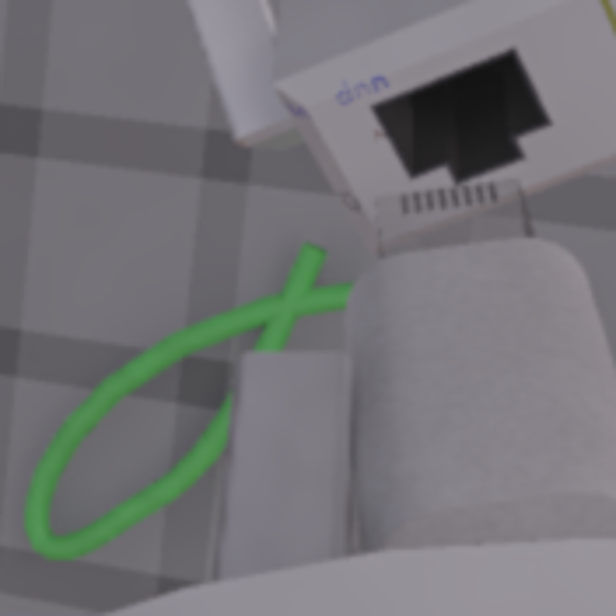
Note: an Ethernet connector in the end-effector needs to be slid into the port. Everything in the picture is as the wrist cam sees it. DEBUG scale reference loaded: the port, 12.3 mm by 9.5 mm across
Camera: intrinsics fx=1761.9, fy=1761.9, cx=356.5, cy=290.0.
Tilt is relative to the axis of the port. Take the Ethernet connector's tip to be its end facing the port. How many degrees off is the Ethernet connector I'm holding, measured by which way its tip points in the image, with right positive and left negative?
-3.7°
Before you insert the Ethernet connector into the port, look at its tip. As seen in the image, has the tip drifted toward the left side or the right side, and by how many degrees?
The left side, 3.7 degrees
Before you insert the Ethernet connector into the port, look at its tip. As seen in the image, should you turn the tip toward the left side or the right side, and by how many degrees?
The right side, 3.7 degrees
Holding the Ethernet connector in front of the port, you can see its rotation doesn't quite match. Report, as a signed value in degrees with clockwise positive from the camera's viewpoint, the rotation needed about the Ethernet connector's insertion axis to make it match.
-18.3 degrees
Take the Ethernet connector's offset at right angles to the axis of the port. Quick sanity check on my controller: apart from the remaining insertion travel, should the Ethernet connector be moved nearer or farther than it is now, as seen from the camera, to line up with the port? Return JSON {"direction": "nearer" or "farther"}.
{"direction": "nearer"}
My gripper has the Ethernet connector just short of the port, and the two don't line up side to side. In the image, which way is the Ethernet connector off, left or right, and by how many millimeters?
Left, 1.3 mm
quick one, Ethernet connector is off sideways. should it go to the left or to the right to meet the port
to the right
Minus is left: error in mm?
-1.3 mm
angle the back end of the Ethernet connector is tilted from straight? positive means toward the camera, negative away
+8.3°
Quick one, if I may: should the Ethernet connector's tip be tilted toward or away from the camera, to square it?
Toward
